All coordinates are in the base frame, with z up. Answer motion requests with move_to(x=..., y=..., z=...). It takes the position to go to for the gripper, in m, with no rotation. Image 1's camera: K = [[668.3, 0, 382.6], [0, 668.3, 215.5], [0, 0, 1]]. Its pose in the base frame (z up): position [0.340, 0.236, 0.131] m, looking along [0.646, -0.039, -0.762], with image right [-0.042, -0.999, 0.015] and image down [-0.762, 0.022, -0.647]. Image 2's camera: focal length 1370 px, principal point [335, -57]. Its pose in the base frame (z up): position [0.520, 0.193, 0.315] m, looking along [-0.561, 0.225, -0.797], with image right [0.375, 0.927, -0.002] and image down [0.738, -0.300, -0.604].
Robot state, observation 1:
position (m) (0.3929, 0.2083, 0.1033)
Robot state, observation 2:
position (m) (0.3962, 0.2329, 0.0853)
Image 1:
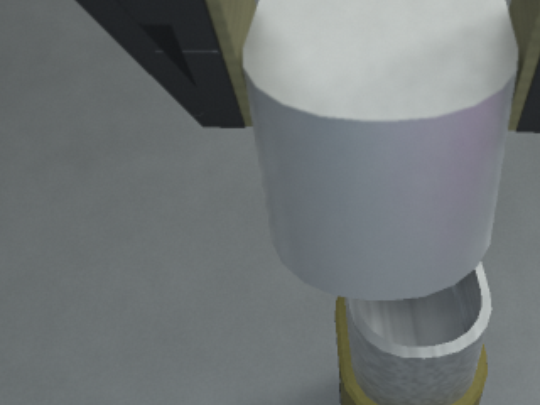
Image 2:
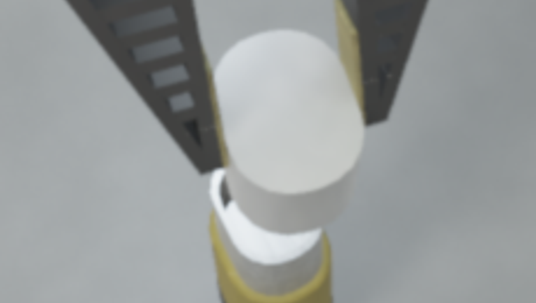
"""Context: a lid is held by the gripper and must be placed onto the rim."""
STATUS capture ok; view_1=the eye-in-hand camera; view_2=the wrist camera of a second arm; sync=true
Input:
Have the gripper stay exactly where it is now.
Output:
move_to(x=0.3962, y=0.2329, z=0.0853)
